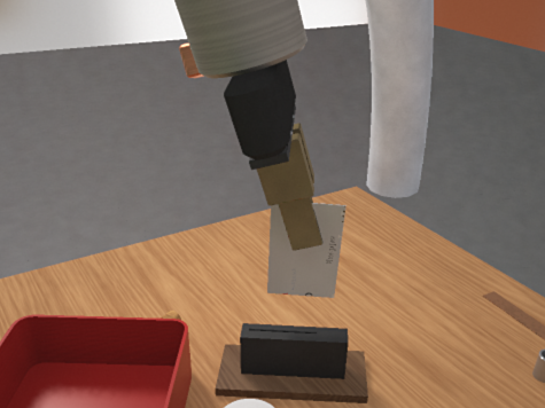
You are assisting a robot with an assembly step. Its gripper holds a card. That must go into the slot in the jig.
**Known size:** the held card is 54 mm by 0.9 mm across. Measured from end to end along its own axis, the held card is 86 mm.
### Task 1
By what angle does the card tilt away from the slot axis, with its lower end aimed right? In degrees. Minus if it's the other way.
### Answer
-2

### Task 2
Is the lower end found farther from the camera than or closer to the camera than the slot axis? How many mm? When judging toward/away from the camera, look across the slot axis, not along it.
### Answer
Farther, 12.5 mm

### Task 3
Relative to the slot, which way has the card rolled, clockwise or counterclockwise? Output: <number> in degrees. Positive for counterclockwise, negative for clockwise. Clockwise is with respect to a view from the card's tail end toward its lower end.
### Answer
0

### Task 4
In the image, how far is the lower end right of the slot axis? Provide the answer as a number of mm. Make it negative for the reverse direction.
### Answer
+13.1

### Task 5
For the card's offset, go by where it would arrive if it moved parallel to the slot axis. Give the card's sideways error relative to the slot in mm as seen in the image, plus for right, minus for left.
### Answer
+13.1 mm

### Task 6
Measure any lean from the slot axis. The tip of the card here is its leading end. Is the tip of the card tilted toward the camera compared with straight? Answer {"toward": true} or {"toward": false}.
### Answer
{"toward": false}

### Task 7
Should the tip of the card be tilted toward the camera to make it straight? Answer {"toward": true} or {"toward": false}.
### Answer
{"toward": true}

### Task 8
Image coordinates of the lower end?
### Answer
(300, 295)

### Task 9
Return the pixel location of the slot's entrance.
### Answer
(283, 331)

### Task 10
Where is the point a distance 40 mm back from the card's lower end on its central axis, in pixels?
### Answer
(304, 254)

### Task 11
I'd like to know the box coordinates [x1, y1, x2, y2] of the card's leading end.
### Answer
[268, 292, 332, 298]

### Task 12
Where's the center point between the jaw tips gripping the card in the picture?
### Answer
(307, 244)

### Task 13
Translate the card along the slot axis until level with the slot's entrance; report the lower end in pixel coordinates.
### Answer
(299, 322)
